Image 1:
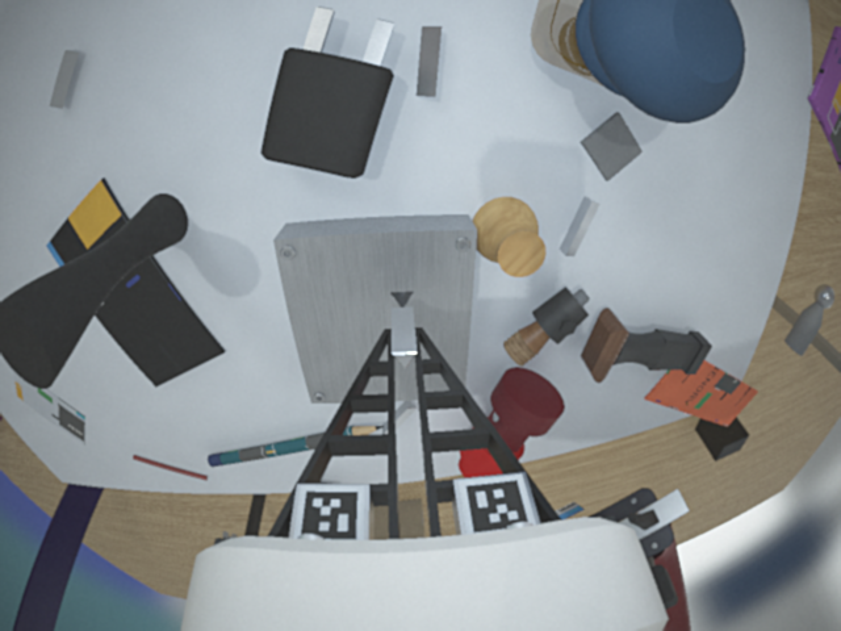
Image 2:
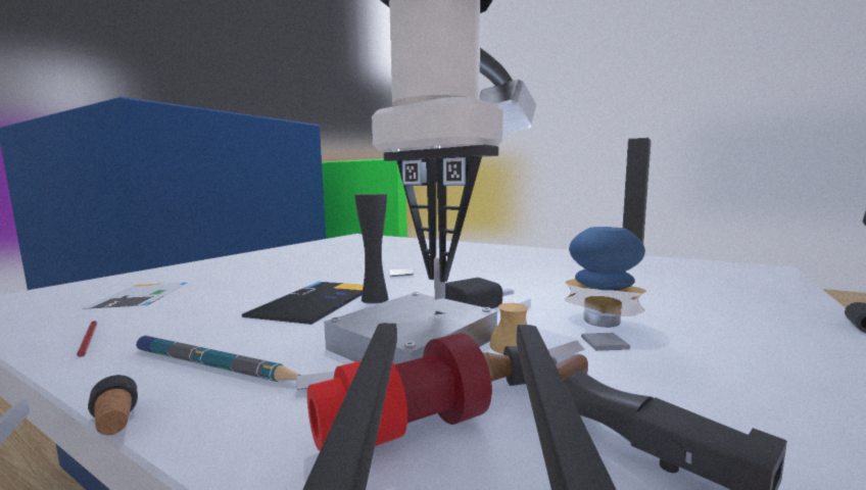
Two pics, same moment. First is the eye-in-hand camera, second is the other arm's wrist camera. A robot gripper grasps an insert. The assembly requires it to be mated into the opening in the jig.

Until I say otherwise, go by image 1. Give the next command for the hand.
It's lined up and straight, so push it straight in.
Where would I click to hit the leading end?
[402, 312]
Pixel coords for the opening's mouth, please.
[402, 298]
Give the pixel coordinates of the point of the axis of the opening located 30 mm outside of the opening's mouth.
[403, 342]
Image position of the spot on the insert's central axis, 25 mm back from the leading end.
[404, 352]
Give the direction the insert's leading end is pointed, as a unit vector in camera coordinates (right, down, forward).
[-0.08, -0.56, 0.83]
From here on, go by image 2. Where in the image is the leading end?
[438, 298]
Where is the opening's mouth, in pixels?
[438, 313]
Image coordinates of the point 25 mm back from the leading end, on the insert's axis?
[438, 262]
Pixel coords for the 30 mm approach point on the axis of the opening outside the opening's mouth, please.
[438, 271]
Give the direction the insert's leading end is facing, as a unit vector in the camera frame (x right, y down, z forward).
[0.01, 0.99, 0.16]
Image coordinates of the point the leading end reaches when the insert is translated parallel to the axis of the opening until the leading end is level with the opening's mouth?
[438, 313]
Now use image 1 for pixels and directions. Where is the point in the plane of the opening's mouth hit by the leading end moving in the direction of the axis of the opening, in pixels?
[402, 298]
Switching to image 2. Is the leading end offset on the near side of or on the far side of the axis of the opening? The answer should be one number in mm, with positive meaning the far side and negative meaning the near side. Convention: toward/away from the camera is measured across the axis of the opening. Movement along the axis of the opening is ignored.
0.0
